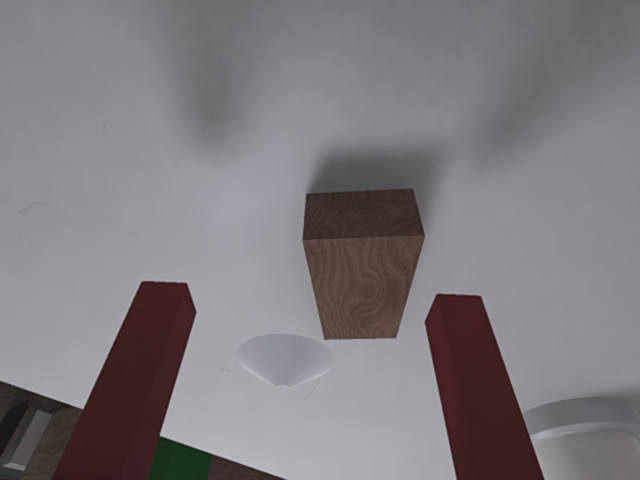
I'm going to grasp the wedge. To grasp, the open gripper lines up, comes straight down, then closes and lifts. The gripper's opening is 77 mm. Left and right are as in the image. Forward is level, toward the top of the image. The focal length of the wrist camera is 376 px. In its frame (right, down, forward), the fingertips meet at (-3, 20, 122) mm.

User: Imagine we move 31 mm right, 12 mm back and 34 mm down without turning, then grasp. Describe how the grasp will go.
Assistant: It's held firmly, and lifts cleanly.
